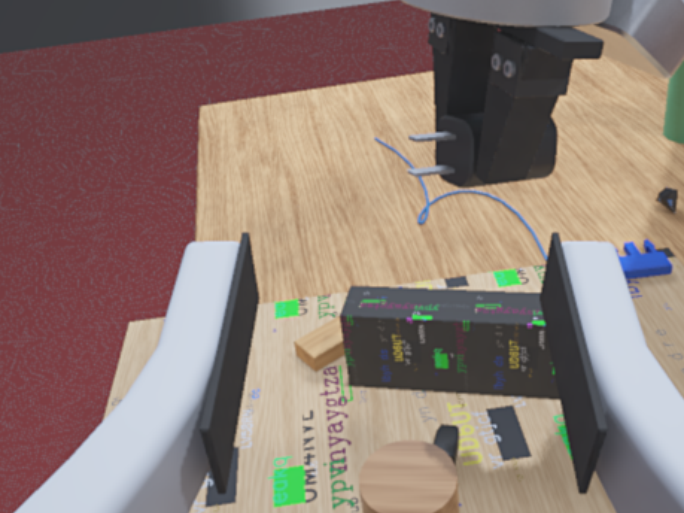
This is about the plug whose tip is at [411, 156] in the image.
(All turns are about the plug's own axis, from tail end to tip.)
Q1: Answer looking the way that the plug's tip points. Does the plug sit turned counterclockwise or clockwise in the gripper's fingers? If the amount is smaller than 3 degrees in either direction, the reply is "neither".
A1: Clockwise

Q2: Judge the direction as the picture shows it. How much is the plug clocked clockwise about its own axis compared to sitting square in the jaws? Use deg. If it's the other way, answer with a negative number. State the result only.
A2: -10
